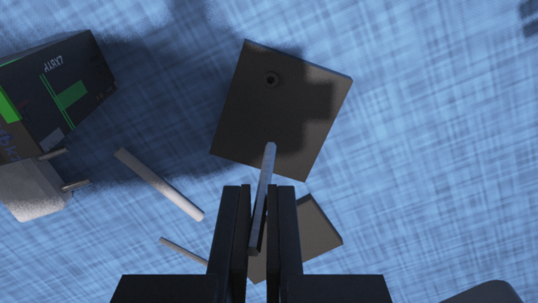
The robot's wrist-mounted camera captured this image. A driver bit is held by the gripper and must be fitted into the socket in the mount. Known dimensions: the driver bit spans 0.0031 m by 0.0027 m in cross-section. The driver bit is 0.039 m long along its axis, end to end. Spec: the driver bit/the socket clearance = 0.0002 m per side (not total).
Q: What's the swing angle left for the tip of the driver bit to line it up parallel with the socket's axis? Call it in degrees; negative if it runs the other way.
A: 5
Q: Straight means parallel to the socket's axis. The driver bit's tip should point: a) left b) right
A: a
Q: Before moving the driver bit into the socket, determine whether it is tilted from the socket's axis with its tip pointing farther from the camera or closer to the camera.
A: closer
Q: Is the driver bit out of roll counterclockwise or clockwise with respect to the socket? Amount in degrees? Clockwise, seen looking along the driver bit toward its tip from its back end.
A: Unclear from this view: probably between 1° counterclockwise and 34° counterclockwise. I'd look again from closer, or from another side.
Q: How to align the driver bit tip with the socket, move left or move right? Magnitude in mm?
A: 0.0 mm
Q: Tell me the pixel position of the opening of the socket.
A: (270, 80)
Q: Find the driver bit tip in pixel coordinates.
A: (271, 145)
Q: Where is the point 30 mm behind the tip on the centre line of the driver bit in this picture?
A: (258, 220)
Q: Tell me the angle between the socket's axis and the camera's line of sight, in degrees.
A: 17°
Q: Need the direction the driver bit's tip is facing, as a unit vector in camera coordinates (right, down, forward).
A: [0.09, -0.54, 0.83]
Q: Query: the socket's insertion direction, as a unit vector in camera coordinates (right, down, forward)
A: [0.00, -0.48, 0.88]
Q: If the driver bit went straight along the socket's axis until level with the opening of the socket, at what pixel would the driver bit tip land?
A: (270, 82)
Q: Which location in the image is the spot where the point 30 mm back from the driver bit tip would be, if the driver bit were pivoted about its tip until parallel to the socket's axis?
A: (271, 212)
